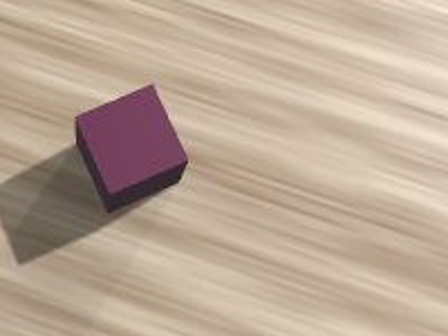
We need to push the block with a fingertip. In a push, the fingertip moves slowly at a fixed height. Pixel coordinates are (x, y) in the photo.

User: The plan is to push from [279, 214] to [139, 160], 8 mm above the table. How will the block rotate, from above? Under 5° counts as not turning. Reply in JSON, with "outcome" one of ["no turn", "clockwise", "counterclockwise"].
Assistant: {"outcome": "no turn"}
